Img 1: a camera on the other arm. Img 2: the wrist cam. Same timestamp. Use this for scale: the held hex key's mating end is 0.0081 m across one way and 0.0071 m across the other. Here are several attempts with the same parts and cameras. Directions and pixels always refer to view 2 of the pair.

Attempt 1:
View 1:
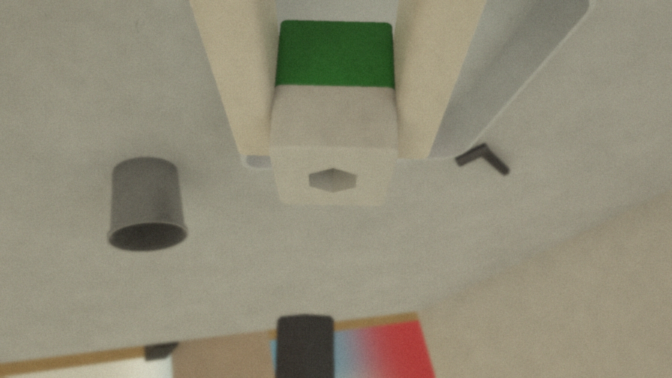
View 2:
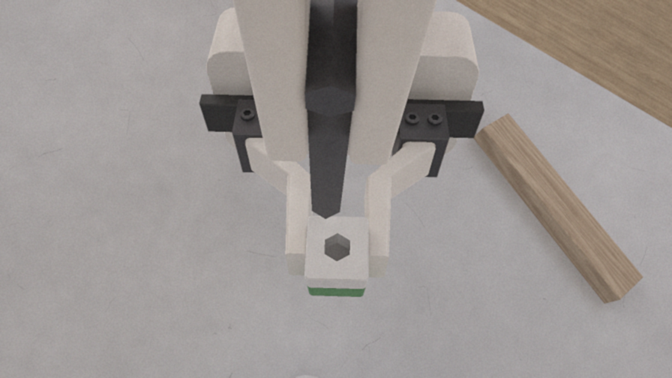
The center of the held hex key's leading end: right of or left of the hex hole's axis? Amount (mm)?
left, 2.8 mm
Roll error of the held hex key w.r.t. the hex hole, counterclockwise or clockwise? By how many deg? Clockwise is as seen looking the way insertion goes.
0°
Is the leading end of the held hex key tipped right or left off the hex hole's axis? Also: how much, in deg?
left, 2°
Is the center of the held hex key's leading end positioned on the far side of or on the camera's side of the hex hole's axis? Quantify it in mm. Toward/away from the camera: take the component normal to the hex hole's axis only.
far side, 4.6 mm
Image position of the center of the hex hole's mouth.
[337, 247]
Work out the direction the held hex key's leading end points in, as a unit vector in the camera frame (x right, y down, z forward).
[-0.03, 0.36, 0.93]

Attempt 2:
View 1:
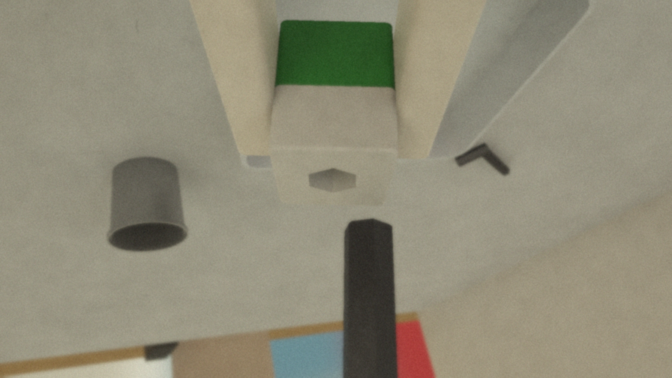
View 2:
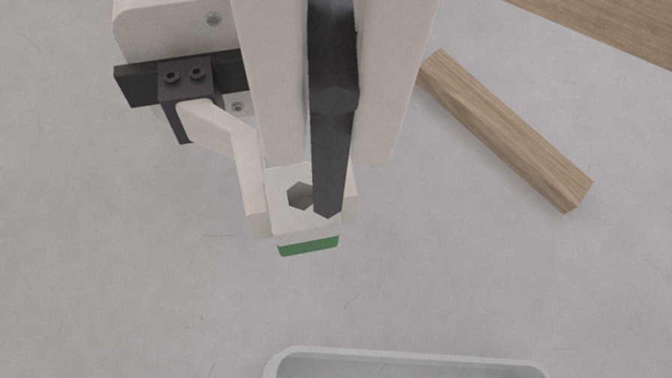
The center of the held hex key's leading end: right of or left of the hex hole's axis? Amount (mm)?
right, 6.6 mm
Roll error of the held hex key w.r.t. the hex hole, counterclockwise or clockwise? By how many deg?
clockwise, 9°
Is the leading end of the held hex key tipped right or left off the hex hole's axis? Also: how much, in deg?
0°
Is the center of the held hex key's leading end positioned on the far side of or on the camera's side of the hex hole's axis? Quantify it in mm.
camera's side, 4.6 mm
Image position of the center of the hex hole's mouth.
[301, 195]
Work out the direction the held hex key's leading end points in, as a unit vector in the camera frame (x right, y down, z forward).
[-0.03, 0.36, 0.93]

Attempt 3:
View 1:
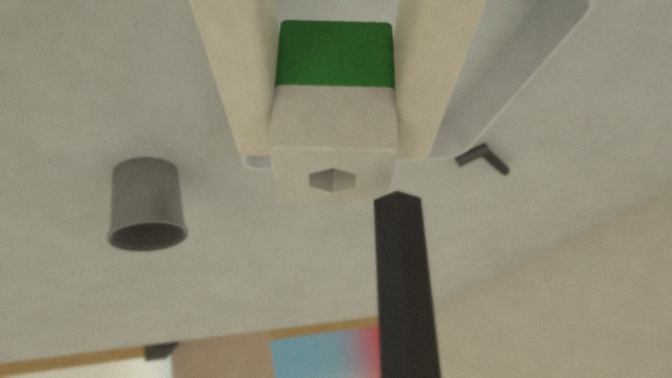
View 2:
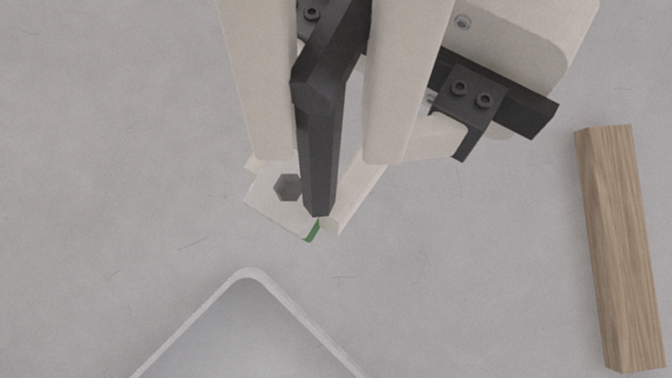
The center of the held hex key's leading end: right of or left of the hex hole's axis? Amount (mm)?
right, 8.4 mm
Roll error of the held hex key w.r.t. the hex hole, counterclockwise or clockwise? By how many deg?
counterclockwise, 7°
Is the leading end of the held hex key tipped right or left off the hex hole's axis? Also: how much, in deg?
left, 6°
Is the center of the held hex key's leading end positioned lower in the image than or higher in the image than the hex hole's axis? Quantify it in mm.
lower, 5.2 mm
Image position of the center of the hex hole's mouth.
[288, 187]
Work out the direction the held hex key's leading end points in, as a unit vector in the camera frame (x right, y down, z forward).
[-0.03, 0.36, 0.93]

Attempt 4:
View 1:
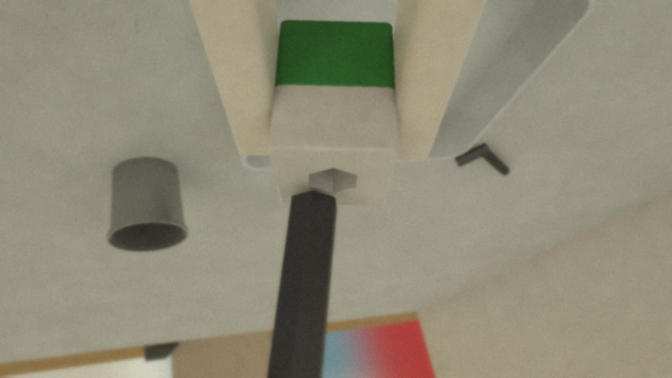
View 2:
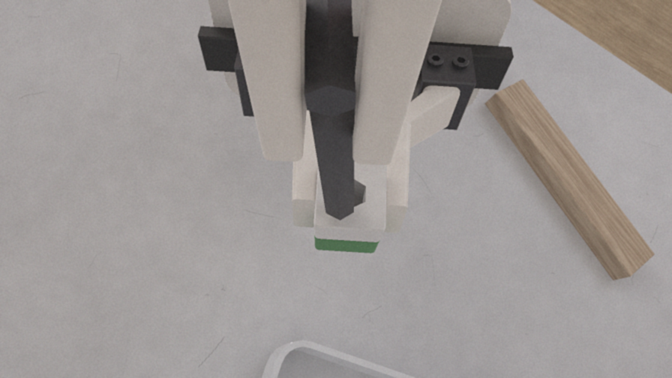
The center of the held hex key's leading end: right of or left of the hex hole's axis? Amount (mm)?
left, 2.4 mm
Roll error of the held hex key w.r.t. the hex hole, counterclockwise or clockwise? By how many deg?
counterclockwise, 5°
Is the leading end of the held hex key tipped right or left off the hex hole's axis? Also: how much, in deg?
right, 4°
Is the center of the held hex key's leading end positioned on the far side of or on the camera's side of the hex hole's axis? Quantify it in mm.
camera's side, 4.4 mm
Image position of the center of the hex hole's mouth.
[351, 193]
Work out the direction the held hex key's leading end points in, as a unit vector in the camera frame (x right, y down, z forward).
[0.03, 0.37, 0.93]

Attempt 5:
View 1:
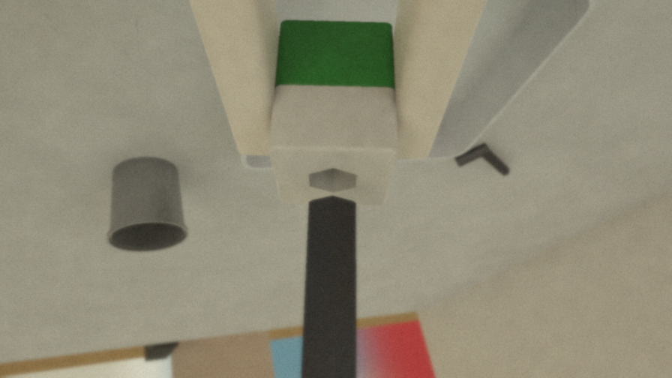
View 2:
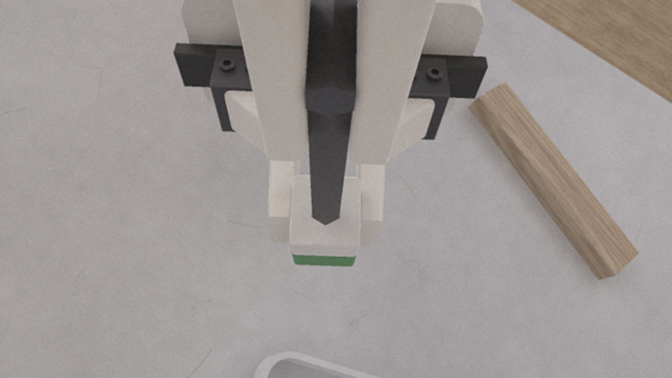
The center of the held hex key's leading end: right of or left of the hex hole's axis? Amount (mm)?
0.0 mm
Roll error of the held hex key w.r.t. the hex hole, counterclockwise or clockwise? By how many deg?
0°
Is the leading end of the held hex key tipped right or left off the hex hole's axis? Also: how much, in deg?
0°
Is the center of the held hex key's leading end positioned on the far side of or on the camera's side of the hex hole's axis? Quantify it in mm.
0.0 mm
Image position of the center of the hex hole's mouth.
[325, 209]
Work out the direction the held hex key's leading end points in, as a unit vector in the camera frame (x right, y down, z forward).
[-0.03, 0.36, 0.93]
